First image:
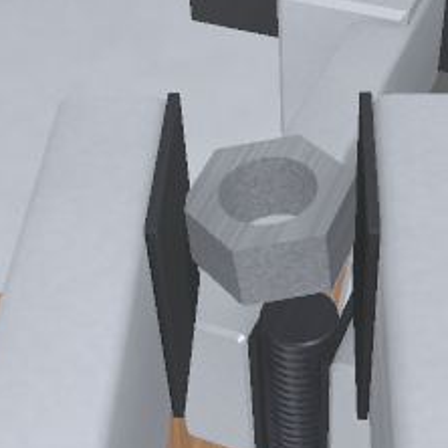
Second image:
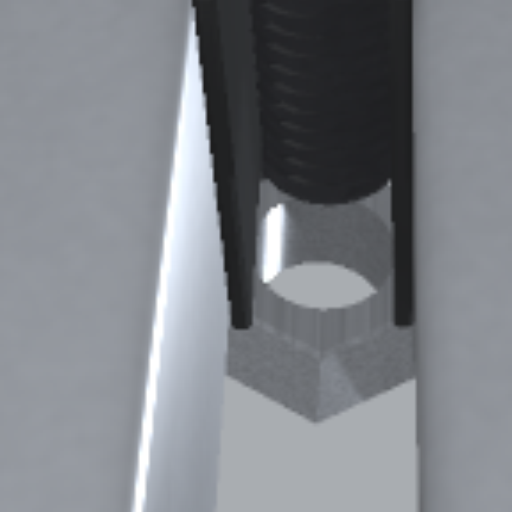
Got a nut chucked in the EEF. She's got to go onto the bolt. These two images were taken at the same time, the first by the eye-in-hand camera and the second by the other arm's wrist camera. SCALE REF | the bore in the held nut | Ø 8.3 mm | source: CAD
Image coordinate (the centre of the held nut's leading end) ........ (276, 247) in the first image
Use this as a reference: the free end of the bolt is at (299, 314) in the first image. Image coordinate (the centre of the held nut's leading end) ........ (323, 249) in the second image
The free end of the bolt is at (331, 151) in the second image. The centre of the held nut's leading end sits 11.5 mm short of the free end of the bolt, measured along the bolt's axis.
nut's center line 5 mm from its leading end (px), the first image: (270, 205)
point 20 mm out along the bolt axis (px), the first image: (297, 155)
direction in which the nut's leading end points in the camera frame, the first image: [0.12, 0.69, 0.72]
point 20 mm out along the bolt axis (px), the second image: (343, 375)
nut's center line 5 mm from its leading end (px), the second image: (320, 300)
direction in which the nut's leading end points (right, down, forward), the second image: [0.07, -0.69, -0.72]
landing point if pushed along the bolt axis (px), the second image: (315, 112)
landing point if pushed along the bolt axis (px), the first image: (279, 332)
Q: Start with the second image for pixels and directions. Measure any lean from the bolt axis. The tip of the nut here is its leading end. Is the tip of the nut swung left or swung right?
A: It's swung right.
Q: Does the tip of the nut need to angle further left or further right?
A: Further left
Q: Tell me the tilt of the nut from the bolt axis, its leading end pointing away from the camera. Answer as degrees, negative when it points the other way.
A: -2
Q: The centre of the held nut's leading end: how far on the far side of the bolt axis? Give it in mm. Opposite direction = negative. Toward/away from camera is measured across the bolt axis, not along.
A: +2.9
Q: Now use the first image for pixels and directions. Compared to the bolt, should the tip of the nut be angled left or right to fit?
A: Left.
